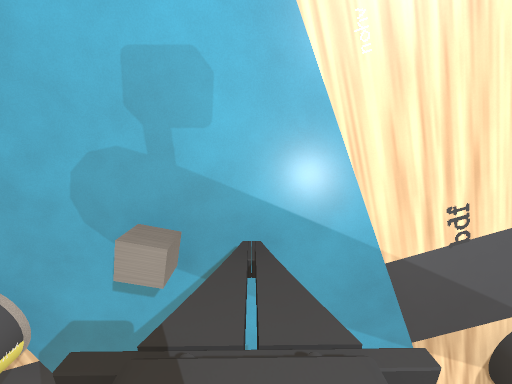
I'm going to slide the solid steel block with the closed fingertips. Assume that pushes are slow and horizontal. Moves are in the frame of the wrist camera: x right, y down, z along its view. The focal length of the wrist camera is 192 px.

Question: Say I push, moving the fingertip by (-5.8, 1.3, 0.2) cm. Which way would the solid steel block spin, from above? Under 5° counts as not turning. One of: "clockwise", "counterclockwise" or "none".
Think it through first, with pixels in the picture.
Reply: The push goes from (251, 248) to (165, 267).
In the picture, it goes mostly left.
The center of mass is at (149, 254). Projected to the push's height, it's at (153, 250).
The push's line passes below the center of mass.
Pushing left, below the center of mass, turns it clockwise.
Answer: clockwise

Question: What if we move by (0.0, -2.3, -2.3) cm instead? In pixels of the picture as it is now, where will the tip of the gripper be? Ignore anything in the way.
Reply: (250, 218)
